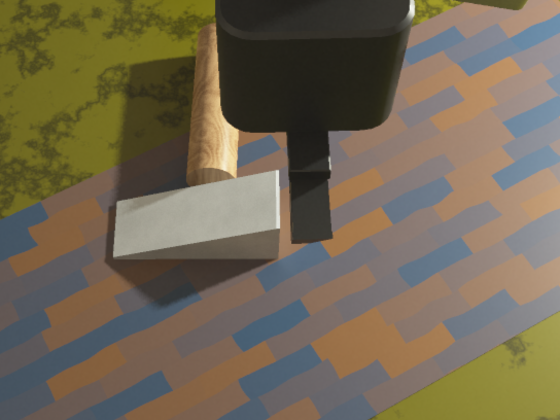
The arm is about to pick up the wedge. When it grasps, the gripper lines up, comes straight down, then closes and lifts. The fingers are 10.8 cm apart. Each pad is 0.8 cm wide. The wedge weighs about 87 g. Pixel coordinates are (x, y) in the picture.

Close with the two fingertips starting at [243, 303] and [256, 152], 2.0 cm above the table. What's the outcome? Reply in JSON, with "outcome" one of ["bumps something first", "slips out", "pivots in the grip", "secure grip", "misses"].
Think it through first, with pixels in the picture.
Way in: clear.
The fingers overlap it by 1.7 cm from their tips.
Width at the pads: 4.0 cm
Once gripped, the pads press on it head-on.
Weight: about 87 g
Center of mass: [219, 220], 2.0 cm horizontally from the middle of where it's gripped
The pads can hold that.
Answer: {"outcome": "secure grip"}
